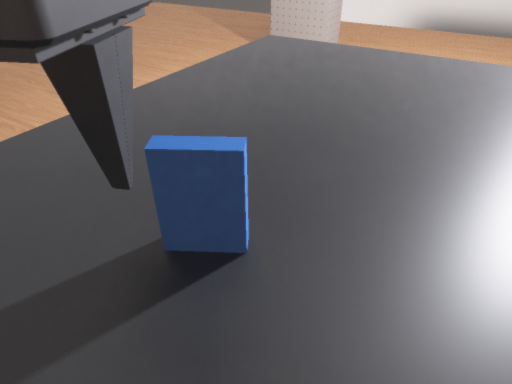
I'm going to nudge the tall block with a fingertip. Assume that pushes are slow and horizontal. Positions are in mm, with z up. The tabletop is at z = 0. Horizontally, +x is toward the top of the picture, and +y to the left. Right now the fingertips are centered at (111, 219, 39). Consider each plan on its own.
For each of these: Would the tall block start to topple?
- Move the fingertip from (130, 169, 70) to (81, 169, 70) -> Yes.
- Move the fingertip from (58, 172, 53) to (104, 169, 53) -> Yes.
